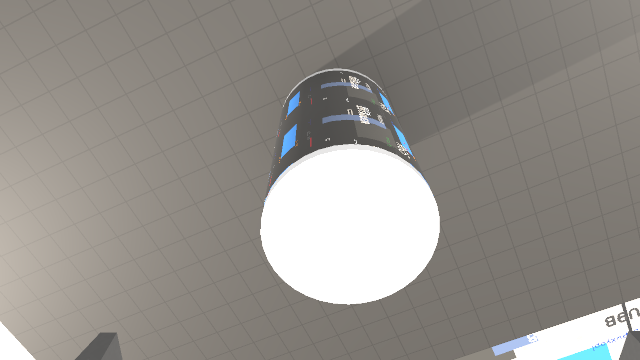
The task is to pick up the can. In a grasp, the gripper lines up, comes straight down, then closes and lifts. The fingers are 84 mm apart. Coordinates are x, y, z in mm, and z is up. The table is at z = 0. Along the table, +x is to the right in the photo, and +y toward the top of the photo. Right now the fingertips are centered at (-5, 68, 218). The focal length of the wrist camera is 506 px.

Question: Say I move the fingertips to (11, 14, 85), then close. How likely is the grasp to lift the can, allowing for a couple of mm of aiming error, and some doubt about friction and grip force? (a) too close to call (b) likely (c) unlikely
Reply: a

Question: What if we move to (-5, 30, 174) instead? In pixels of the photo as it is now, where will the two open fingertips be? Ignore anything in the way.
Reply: (198, 340) and (500, 339)
